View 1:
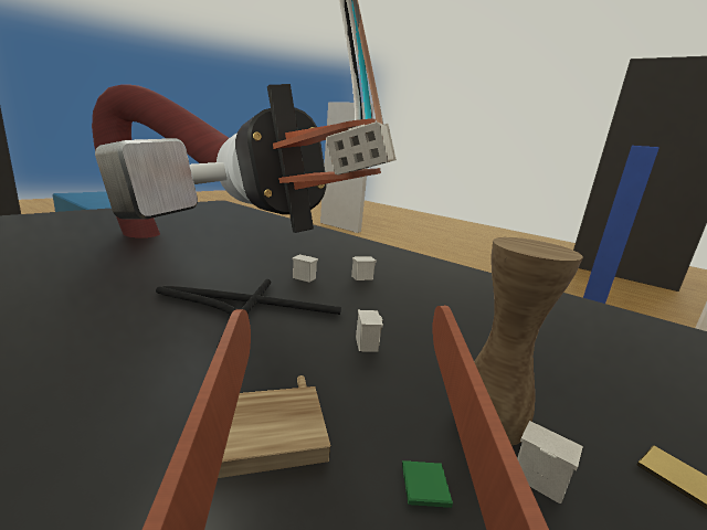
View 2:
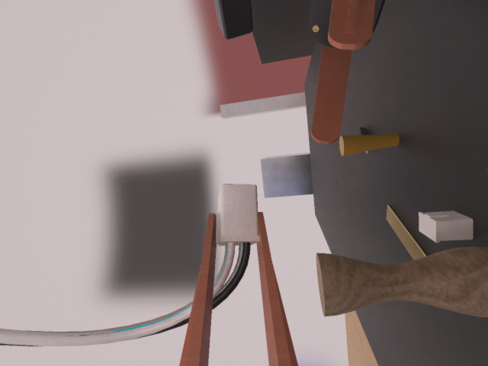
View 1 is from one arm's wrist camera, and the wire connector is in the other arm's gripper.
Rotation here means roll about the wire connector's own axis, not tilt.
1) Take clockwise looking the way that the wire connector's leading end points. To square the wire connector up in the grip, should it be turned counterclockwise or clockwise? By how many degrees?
7 deg counterclockwise
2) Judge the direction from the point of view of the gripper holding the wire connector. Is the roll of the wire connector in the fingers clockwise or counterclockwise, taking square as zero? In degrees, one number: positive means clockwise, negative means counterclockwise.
7
